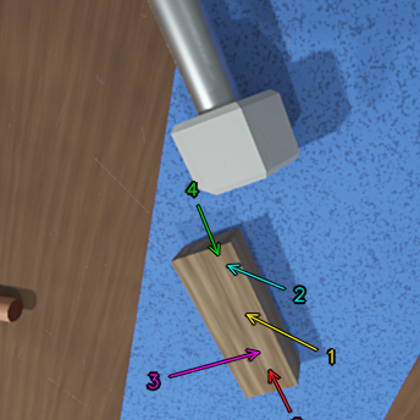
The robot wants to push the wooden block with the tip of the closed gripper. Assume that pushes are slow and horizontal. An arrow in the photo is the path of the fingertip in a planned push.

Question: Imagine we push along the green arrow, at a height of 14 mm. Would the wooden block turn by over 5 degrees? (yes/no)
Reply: no

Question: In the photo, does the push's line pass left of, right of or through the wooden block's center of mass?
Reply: Through it

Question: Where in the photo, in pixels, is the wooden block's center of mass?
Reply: (243, 318)

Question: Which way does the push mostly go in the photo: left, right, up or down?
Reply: down

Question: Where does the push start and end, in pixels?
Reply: From (198, 205) to (217, 254)
